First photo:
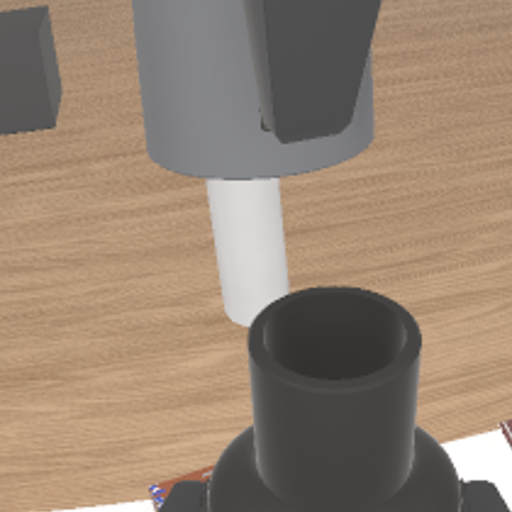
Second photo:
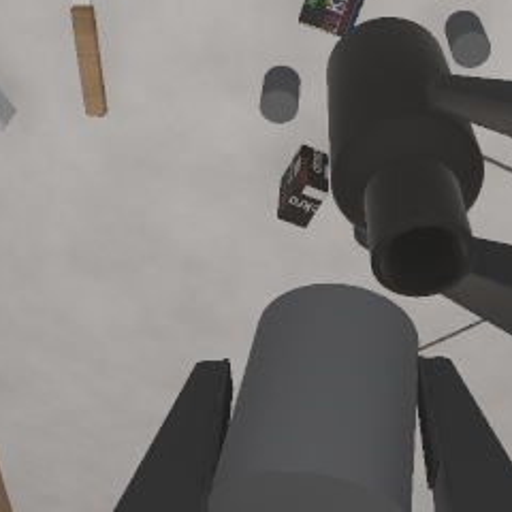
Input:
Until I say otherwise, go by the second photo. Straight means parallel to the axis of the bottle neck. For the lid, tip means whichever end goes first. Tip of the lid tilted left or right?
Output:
Right
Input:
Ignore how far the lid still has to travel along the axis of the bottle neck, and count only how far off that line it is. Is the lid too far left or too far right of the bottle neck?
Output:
left
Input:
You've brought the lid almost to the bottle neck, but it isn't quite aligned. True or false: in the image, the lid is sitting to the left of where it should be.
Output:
True
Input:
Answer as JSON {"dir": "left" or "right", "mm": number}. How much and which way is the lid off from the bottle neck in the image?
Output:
{"dir": "left", "mm": 14}
